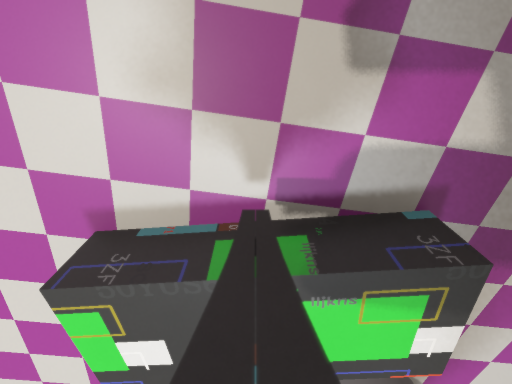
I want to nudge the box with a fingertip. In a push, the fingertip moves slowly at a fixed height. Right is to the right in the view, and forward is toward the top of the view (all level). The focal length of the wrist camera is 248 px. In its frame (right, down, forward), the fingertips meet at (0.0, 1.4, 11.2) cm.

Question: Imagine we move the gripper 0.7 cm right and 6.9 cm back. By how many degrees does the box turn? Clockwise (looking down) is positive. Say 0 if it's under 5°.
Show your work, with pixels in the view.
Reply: The push goes from (255, 223) to (267, 322).
In the view, it goes mostly down.
The center of mass is at (263, 301). Projected to the push's height, it's at (264, 319).
The push's line passes through the center of mass.
Pushing down, through the center of mass, slides it with almost no turn.
Answer: 0
